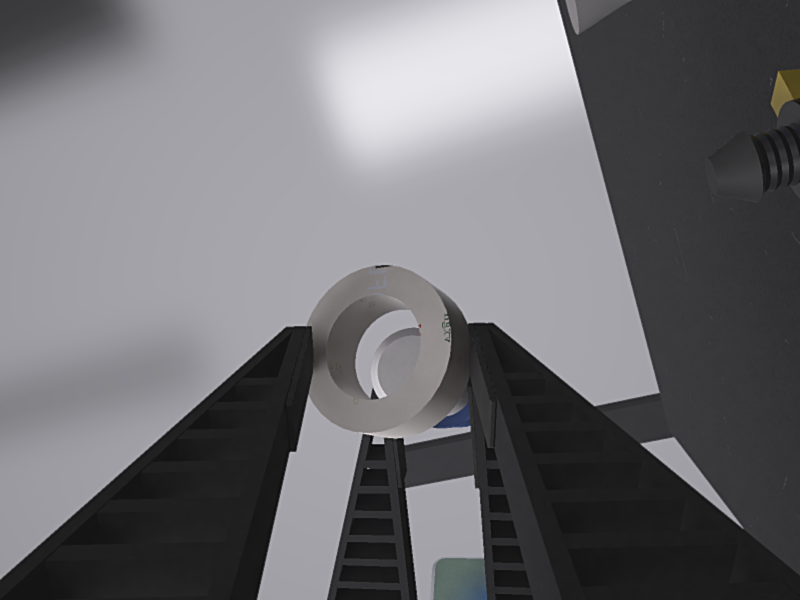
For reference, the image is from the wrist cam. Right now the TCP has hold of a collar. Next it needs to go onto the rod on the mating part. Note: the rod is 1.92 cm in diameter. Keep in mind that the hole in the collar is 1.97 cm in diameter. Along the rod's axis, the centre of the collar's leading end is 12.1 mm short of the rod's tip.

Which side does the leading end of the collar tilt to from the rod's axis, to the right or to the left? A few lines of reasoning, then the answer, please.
Leading end at (398, 357)
10 mm back along its center line: (374, 347)
If it were straight, that would be at (388, 352)
The difference has a component of 13.9 px to the left
At about 5.32 px/mm, that's 13.9 / 5.32 = 2.6 mm
Its tail end leans asin(2.6 / 10) = 15° that way, so its leading end points to the right
Final answer: Right

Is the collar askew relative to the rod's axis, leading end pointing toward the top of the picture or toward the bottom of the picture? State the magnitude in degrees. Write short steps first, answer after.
Leading end at (398, 357)
10 mm back along its center line: (374, 347)
If it were straight, that would be at (388, 352)
The difference has a component of 5.8 px toward the top of the picture
At about 5.43 px/mm, that's 5.8 / 5.43 = 1.1 mm
Its tail end leans asin(1.1 / 10) = 6° that way, so its leading end points toward the bottom of the picture
Final answer: 6° down

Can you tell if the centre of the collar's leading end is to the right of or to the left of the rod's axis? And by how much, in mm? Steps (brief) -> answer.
Leading end at (398, 357), rod at (411, 370)
Gap along the axis ≈ 12.1 mm
Pushed straight on, it lands at (409, 362)
Its miss has a component of 2.1 px to the left
Scale that way ≈ 4.58 px/mm
Offset = 2.1 / 4.58 = 0.5 mm
Final answer: 0.5 mm left

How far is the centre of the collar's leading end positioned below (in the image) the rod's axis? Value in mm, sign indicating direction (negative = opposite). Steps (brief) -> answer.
Leading end at (398, 357), rod at (411, 370)
Gap along the axis ≈ 12.1 mm
Pushed straight on, it lands at (409, 362)
Its miss has a component of 7.9 px toward the top of the picture
Scale that way ≈ 4.67 px/mm
Offset = 7.9 / 4.67 = 1.7 mm
Final answer: -1.7

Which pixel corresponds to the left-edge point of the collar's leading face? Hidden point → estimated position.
(331, 363)

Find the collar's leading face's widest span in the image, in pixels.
159

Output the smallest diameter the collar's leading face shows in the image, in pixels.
138

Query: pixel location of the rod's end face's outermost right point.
(447, 370)

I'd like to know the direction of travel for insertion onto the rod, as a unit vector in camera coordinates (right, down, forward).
[0.19, 0.17, 0.97]

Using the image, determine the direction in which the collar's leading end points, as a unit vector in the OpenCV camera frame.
[0.44, 0.26, 0.86]

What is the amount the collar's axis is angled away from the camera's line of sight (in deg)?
29
